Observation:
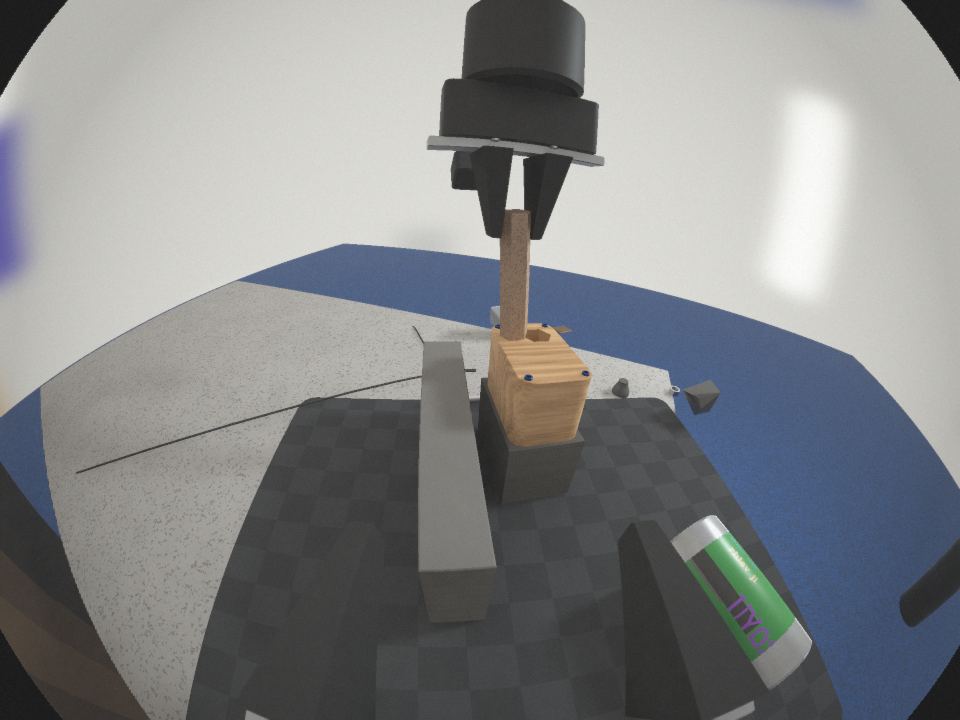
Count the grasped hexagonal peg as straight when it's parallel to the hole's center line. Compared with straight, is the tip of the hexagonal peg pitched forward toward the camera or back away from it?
The tip is pitched back away from the camera.
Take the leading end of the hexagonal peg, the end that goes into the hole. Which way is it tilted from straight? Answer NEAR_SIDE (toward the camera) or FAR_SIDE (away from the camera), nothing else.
FAR_SIDE
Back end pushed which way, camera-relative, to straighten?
Away from the camera.
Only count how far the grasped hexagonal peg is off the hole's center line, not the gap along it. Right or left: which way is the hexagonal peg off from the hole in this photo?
It's off to the left.
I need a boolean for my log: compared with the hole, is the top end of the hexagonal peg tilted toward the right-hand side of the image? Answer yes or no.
no
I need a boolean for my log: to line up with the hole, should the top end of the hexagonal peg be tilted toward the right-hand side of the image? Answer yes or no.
yes
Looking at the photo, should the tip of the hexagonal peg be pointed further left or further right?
It should be pointed further left.
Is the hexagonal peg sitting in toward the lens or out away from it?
in
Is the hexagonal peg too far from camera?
No
